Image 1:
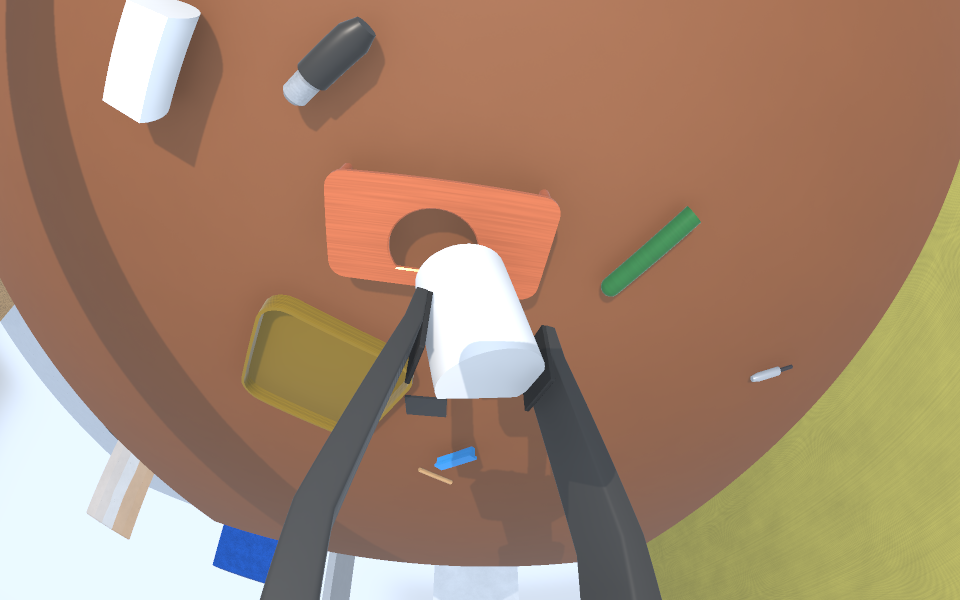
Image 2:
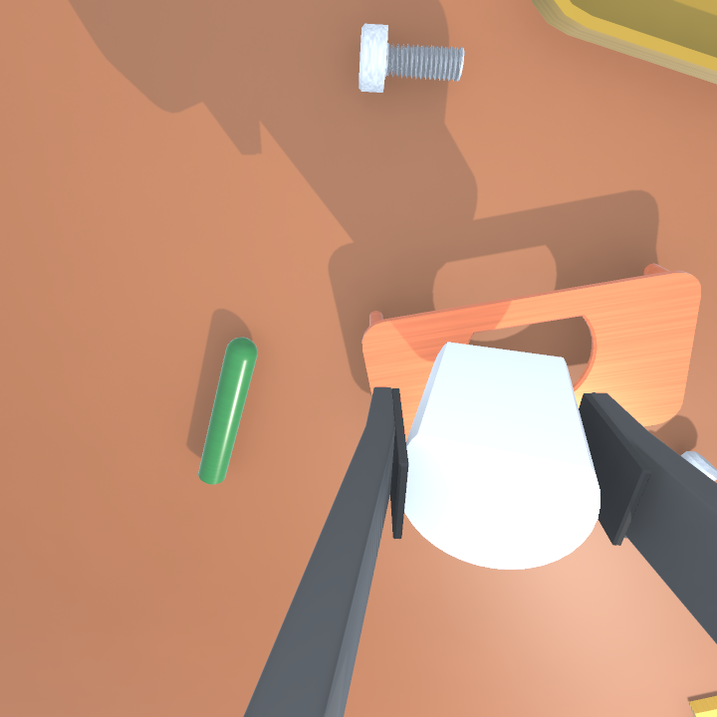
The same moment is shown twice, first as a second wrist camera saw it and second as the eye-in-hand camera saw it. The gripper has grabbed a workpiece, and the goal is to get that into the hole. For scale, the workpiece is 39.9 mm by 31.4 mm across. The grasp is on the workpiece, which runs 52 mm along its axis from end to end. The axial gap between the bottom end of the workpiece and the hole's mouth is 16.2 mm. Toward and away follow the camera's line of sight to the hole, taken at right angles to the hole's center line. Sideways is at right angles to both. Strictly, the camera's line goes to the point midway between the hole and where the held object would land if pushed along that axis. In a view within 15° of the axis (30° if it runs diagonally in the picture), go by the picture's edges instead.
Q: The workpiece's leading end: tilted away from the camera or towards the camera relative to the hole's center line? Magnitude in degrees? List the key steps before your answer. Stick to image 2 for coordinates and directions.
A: Leading end at (497, 383)
50 mm back along its center line: (491, 489)
If it were straight, that would be at (558, 508)
The difference has a component of 36.1 px towards the camera
At about 3.59 px/mm, that's 36.1 / 3.59 = 10.1 mm
Its back end leans asin(10.1 / 50) = 12° that way, so its leading end points away from the camera
Final answer: 12 deg away
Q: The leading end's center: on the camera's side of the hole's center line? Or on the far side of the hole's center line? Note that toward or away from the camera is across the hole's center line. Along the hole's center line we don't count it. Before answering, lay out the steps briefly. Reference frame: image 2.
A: Image 2: leading end at (497, 383), hole at (528, 359)
Image 1: leading end at (460, 279), hole at (432, 250)
Let g be the gap along the axis, d the offset away from image 2's camera, and s the offset to the right in image 2
s ≈ -12.0 mm
In image 2 it looks 1.6 mm out along the axis: 0.55 g + 0.83 d + 0.05 s = 1.6
In image 1 it looks 10.2 mm out along the axis: 0.54 g - 0.75 d + 0.38 s = 10.2
Solving: g = 16.2 mm, d = -8.1 mm
Final answer: Camera's side
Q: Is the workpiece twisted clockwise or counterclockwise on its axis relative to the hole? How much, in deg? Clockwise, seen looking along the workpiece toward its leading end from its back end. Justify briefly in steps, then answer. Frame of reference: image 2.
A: Across its leading end, its midline runs from (432, 373) to (567, 394)
Matched to the hole, that would run from (432, 385) to (569, 382)
So it's rolled about 12° clockwise
Final answer: 12 deg clockwise
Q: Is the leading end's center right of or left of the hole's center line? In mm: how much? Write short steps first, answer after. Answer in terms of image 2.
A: Leading end at (497, 383), hole at (528, 359)
Gap along the axis ≈ 16.2 mm
Pushed straight in, it lands at (485, 358)
Its miss has a component of 37.4 px left
Scale that way ≈ 3.12 px/mm
Offset = 37.4 / 3.12 = 12.0 mm
Final answer: 12.0 mm left
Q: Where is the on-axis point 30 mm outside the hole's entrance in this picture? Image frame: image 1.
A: (425, 289)
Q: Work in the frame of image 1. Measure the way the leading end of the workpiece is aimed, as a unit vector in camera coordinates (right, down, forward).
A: [-0.23, -0.72, 0.65]
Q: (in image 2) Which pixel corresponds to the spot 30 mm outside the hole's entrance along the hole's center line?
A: (562, 410)
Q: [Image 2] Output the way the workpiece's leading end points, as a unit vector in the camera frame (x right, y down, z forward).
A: [0.29, -0.40, 0.87]
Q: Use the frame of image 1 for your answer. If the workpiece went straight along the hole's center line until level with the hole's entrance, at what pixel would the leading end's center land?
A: (462, 259)
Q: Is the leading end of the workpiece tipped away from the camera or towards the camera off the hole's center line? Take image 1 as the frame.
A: Towards
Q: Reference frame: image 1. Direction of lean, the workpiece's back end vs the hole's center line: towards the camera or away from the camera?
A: Away
